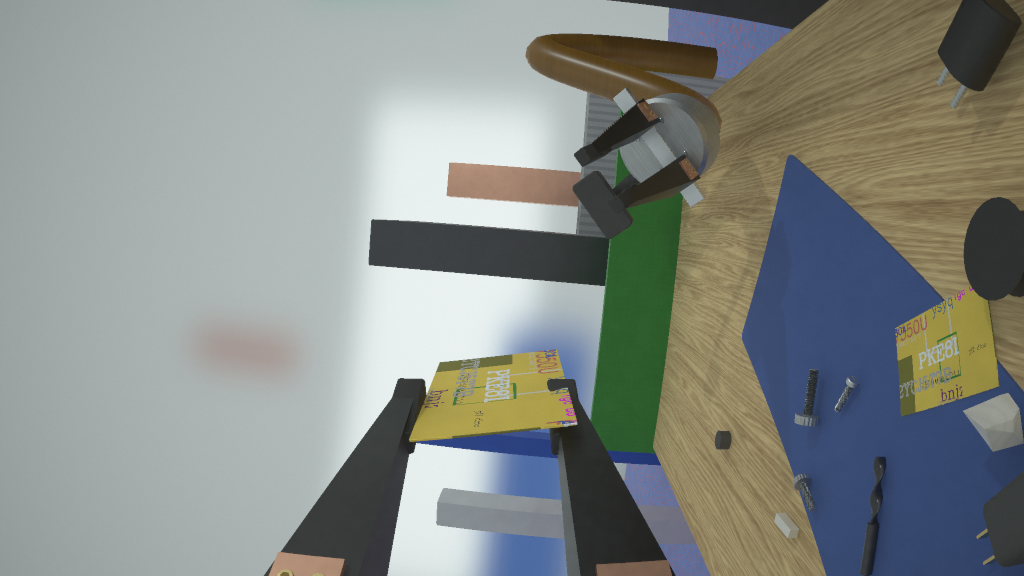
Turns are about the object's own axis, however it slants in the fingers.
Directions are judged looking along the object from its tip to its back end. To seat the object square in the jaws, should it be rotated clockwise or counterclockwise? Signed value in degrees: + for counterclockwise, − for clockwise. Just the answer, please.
7
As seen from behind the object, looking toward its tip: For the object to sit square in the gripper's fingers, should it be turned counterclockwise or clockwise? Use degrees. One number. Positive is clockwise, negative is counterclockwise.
7
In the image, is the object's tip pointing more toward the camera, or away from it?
Away
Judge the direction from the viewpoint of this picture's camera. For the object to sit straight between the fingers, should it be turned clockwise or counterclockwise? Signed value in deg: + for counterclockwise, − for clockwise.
-7
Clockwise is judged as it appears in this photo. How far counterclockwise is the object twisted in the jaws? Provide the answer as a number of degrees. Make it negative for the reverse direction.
7
